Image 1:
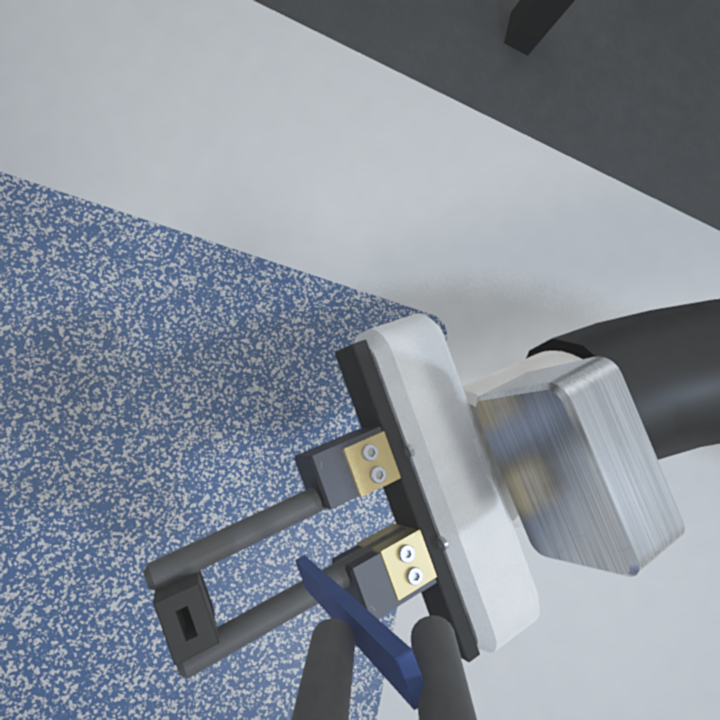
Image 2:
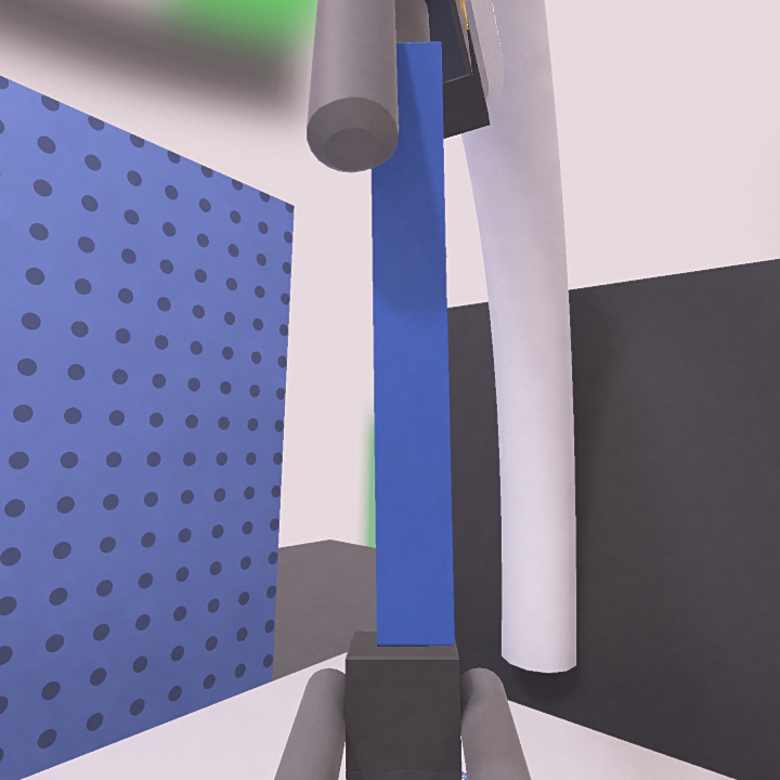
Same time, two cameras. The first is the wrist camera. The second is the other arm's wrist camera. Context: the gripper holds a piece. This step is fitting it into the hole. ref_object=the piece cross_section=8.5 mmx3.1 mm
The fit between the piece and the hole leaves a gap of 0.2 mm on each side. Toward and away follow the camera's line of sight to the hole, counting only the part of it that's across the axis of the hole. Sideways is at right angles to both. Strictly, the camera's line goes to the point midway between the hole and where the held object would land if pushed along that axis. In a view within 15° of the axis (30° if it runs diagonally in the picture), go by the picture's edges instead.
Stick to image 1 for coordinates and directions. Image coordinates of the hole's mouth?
[186, 623]

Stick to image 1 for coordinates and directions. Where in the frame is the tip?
[304, 571]

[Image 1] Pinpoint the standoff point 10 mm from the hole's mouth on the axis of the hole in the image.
[187, 637]

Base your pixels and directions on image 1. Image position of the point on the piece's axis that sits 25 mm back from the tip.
[330, 597]

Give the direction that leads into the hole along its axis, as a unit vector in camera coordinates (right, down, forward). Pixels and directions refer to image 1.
[-0.32, 0.13, 0.94]

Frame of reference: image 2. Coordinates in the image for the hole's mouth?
[402, 642]

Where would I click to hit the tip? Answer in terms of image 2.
[415, 641]

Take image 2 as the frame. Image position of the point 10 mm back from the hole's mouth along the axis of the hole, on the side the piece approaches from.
[401, 582]

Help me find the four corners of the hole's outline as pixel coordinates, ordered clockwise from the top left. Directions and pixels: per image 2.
[377, 639], [428, 639], [429, 646], [375, 646]

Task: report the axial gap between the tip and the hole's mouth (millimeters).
11.5 mm

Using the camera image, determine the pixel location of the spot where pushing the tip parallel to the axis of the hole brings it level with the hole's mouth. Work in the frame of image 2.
[417, 750]

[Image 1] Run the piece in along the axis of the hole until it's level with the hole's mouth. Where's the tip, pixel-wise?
[296, 561]

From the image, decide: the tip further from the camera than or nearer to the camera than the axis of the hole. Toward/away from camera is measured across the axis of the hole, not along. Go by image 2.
Nearer

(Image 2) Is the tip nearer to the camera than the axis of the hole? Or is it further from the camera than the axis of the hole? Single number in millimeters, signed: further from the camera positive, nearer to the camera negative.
-33.5

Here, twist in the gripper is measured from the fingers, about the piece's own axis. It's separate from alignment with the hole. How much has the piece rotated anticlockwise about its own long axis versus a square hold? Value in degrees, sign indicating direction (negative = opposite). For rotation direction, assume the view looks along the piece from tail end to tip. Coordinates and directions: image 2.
19.3

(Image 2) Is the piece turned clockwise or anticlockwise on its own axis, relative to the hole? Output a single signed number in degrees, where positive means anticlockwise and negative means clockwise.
1.0

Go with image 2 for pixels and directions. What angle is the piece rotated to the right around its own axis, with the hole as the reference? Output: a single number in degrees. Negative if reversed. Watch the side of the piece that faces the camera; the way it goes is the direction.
1.0

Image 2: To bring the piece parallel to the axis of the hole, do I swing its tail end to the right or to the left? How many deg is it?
Left, 0.1 deg

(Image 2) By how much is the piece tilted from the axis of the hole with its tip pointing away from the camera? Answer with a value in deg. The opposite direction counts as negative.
1.3

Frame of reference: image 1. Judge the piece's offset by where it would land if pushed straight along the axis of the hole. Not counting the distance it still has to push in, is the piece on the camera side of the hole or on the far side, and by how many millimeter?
On the camera side, 1.4 mm.

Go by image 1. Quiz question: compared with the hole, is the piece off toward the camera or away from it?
Toward it
